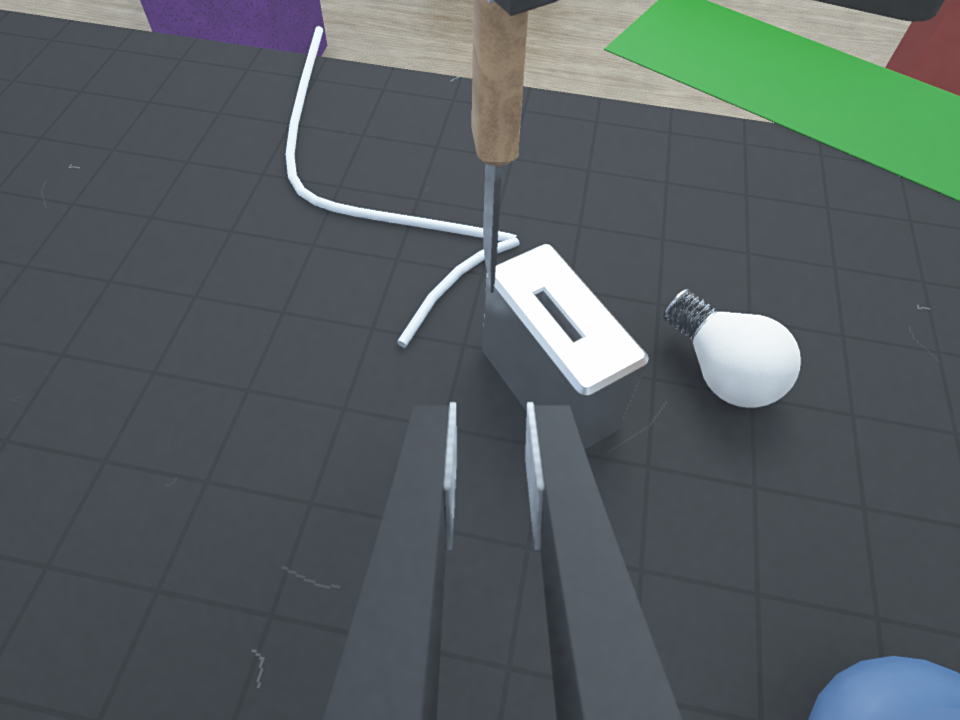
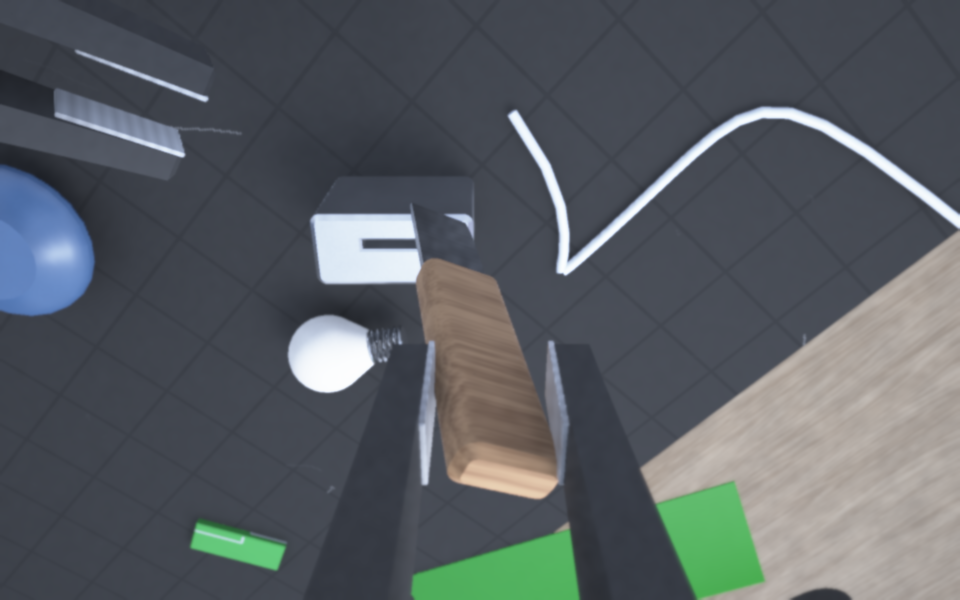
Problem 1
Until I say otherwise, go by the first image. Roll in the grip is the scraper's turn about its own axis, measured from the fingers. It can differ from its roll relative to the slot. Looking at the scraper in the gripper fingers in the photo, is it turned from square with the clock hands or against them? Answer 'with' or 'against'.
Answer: with
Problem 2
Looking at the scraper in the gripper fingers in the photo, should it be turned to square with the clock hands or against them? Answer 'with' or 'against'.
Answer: against
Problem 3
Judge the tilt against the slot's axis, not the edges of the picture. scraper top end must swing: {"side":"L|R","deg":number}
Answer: {"side":"R","deg":2}
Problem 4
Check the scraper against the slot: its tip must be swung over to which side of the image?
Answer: Left
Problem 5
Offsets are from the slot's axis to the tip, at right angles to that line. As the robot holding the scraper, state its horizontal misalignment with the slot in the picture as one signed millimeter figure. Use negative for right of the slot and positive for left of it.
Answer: +21.9 mm
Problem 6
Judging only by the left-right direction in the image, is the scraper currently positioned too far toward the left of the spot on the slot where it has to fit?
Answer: Yes
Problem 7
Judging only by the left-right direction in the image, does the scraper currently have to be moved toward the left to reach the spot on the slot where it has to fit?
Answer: No
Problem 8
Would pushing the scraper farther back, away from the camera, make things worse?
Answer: Yes
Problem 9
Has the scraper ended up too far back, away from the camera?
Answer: Yes
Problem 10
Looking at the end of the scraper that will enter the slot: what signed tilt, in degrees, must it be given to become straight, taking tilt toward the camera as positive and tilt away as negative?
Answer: -11°
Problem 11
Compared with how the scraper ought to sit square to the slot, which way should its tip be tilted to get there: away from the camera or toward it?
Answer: Away from the camera
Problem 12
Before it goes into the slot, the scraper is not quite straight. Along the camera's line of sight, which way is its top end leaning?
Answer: Away from the camera
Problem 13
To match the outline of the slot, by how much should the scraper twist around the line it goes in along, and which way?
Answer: Anticlockwise, 26°.
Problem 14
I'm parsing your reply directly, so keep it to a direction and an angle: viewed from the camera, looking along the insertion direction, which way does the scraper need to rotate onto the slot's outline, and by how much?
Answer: counterclockwise 26°
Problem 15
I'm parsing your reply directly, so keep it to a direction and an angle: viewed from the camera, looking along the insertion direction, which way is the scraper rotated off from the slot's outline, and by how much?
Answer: clockwise 26°
